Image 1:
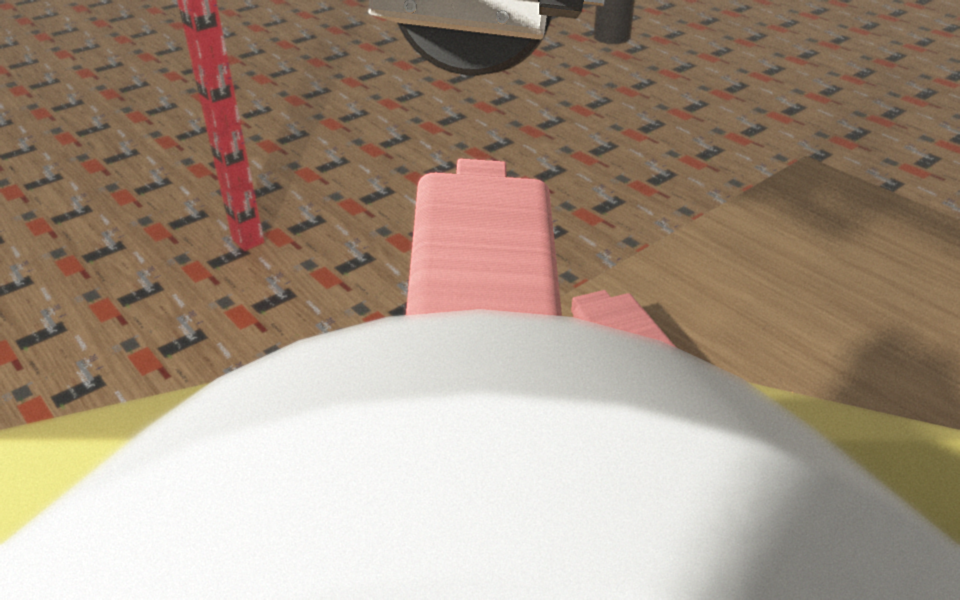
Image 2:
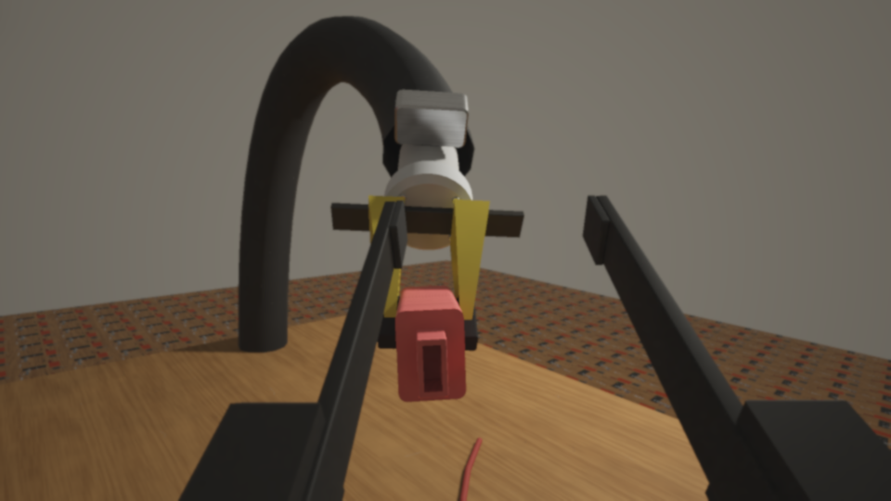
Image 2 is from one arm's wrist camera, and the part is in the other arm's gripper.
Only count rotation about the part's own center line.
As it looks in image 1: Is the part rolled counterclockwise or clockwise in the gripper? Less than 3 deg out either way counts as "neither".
Clockwise

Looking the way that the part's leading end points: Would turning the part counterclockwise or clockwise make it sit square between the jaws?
Counterclockwise

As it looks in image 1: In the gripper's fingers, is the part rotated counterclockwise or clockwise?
Clockwise
